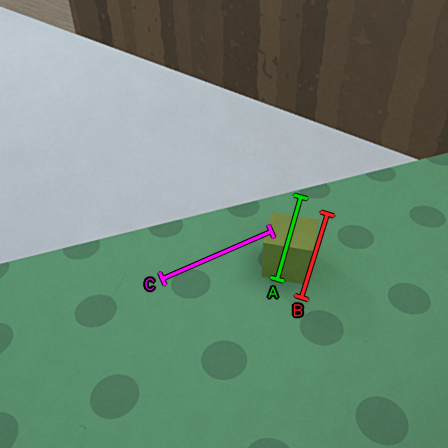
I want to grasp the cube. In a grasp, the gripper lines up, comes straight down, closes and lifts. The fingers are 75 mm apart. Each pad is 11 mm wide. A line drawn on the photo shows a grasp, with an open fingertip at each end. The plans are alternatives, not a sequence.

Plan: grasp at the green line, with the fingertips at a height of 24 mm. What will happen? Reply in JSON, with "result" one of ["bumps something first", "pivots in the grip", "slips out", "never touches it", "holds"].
{"result": "holds"}

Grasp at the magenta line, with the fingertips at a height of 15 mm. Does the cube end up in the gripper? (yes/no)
no
